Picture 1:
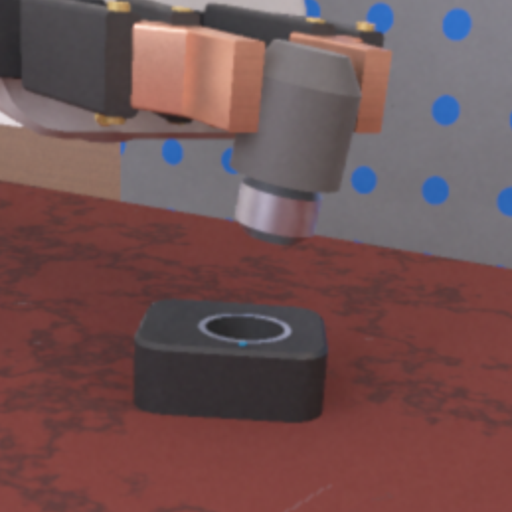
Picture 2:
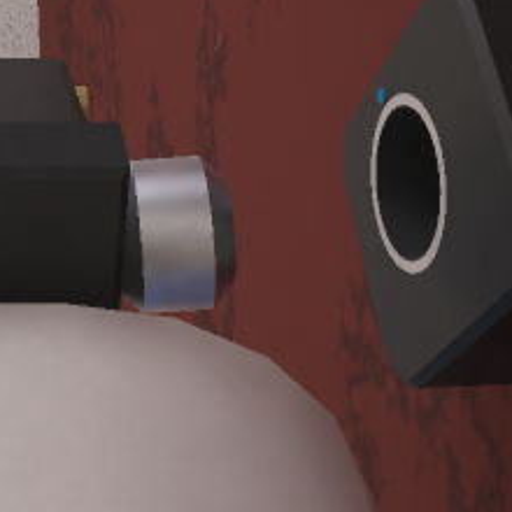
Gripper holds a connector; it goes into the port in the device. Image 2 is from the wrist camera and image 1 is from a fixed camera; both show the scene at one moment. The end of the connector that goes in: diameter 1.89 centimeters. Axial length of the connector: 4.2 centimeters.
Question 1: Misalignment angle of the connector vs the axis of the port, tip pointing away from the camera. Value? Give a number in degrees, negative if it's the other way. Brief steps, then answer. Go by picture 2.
Tip at [227, 230]
10 mm back along its center line: [146, 235]
If it were straight, that would be at [147, 233]
The difference has a component of 2.3 px farther from the camera
At about 1.64 px/mm, that's 2.3 / 1.64 = 1.4 mm
Its rear end leans asin(1.4 / 10) = 8° that way, so its tip points closer to the camera
So: -8
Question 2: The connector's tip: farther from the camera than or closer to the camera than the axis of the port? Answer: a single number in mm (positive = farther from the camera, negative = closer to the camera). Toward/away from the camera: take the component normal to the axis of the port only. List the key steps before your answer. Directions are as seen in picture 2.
Picture 2: tip at [227, 230], port at [406, 182]
Picture 1: tip at [272, 236], port at [245, 327]
Let g be the gap along the axis, d the offset away from picture 2's camera, and s the offset downward in picture 2
s ≈ 5.1 mm
In picture 2 it looks 21.1 mm out along the axis: 0.92 g + 0.39 d - 0.01 s = 21.1
In picture 1 it looks 5.1 mm across the axis (right is positive): 0.9 d + 0.44 s = 5.1
Solving: g = 21.6 mm, d = 3.2 mm
So: 3.2
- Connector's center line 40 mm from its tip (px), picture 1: [310, 57]
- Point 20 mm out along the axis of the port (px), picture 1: [249, 244]
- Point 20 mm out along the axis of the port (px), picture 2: [245, 188]
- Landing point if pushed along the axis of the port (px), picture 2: [398, 224]
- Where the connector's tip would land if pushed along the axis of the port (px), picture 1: [266, 325]
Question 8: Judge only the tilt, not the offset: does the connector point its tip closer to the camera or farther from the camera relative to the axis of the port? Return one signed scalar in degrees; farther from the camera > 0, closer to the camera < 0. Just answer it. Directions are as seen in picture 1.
2
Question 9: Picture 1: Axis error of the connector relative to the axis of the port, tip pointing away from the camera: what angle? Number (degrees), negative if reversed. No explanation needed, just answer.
2
